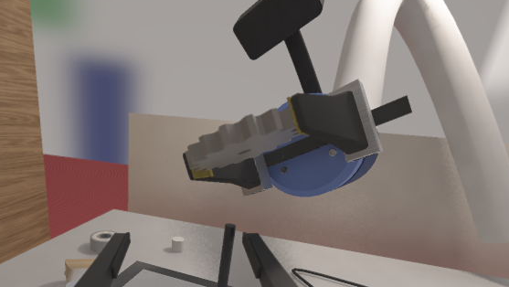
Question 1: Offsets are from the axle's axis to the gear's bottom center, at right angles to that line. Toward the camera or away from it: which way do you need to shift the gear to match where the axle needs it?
Toward
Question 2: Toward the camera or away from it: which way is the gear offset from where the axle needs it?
Away
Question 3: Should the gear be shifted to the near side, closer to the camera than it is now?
Yes
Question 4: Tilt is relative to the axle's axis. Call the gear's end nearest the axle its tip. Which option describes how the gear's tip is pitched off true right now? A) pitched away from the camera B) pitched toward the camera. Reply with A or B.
B
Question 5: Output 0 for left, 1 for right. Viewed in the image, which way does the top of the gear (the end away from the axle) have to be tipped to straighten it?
1
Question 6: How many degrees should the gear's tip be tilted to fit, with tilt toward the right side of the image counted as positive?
-25°
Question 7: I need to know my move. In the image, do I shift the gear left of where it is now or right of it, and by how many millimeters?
Left of it, 2 mm
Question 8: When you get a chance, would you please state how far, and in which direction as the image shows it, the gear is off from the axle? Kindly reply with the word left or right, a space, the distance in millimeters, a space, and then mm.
right 2 mm
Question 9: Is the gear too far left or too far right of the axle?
right
